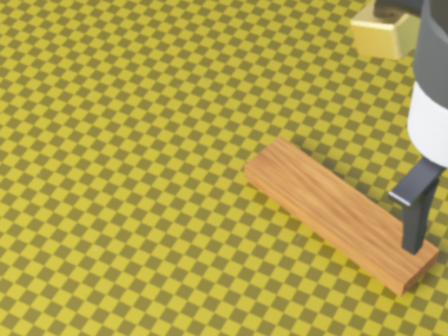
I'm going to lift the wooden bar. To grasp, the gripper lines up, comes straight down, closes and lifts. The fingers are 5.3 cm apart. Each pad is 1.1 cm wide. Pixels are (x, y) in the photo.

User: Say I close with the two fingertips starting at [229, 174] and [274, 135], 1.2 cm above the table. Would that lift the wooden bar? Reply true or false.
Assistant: false
